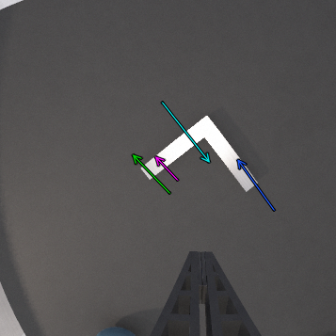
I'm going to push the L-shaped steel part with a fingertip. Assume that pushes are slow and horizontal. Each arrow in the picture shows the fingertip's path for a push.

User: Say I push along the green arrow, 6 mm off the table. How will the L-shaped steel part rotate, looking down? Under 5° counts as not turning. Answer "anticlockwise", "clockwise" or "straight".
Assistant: clockwise
